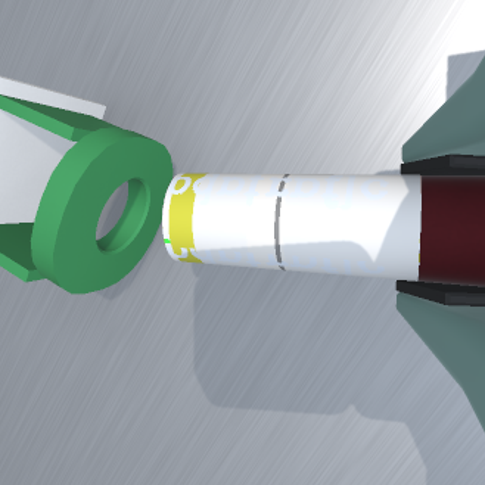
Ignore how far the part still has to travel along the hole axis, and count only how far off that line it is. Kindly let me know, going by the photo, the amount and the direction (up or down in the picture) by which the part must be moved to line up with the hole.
Down, 5.6 mm

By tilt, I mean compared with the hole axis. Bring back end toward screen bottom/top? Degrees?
Toward screen bottom, 21°

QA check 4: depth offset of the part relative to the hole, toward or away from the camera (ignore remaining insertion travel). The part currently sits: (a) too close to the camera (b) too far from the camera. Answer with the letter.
a

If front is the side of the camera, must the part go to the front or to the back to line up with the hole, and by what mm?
To the back, 17.5 mm.
